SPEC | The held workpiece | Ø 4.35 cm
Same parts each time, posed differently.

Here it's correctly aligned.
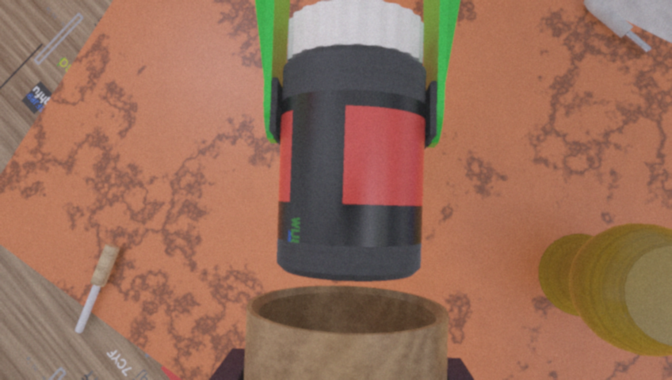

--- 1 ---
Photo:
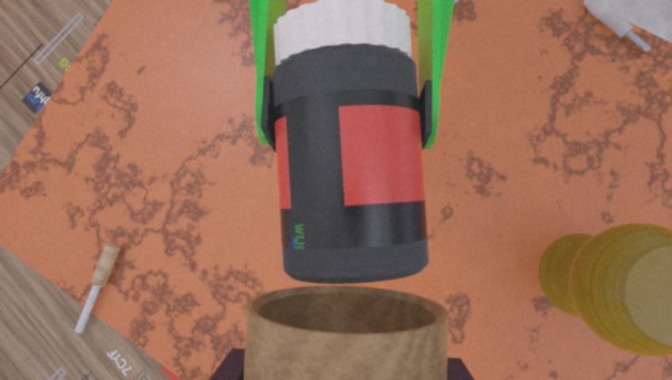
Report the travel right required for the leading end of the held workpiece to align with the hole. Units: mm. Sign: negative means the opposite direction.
-2
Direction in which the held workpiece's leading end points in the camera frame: [0.06, 1.00, -0.03]
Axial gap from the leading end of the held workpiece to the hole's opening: 10 mm

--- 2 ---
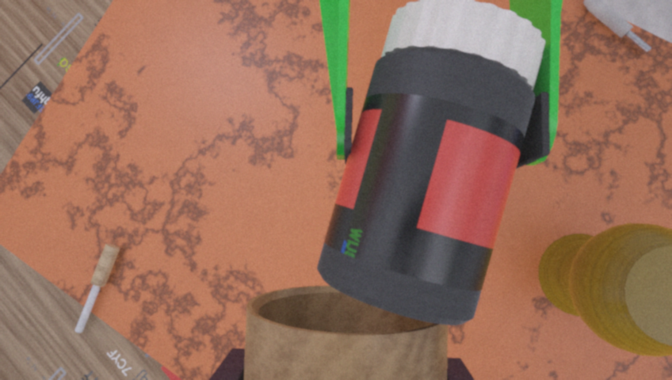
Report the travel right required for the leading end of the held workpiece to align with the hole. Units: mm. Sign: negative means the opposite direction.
-13
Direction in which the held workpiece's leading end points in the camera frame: [-0.28, 0.96, -0.02]
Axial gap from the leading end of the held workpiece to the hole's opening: 6 mm
